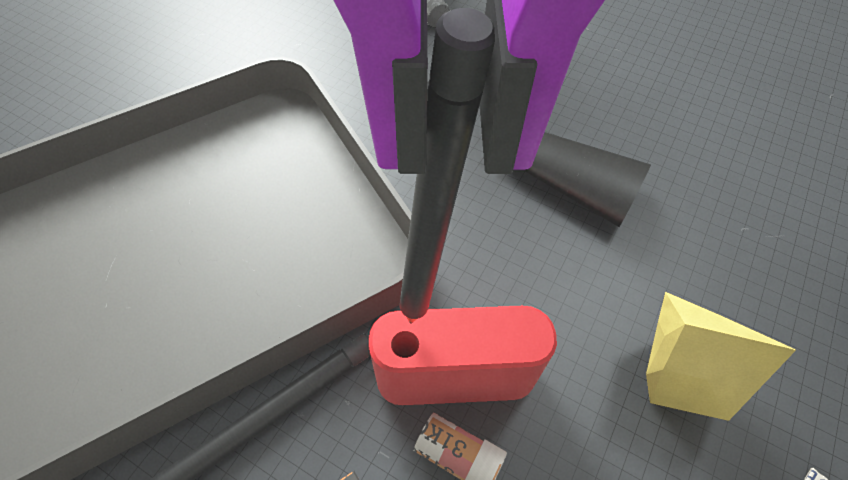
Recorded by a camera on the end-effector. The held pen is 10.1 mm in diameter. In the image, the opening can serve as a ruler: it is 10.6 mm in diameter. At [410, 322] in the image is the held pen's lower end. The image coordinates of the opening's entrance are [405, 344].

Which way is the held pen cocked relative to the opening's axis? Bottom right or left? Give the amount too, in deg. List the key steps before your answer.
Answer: Bottom at [410, 322]
50 mm back along its center line: [422, 261]
If it were straight, that would be at [408, 256]
The difference has a component of 13.8 px right
At about 3.39 px/mm, that's 13.8 / 3.39 = 4.1 mm
Its rear end leans asin(4.1 / 50) = 5° that way, so its bottom points left
So: Left, 5°

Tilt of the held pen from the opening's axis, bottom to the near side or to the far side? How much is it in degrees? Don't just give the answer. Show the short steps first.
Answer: If it were straight, the held pen would be seen about 23° from end-on
It's seen about 21° from end-on
Its rear end leans 23 - 21 = 2° to the near side, so its bottom points to the far side
So: Far side, 2°

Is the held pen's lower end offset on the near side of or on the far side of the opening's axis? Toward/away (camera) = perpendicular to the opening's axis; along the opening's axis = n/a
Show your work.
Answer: Bottom at [410, 322], opening at [405, 344]
Gap along the axis ≈ 4.3 mm
Pushed straight in, it lands at [411, 327]
Its miss has a component of 16.9 px to the far side
Scale that way ≈ 2.51 px/mm
Offset = 16.9 / 2.51 = 6.7 mm
So: Far side
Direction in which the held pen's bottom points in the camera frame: [-0.08, 0.50, 0.86]
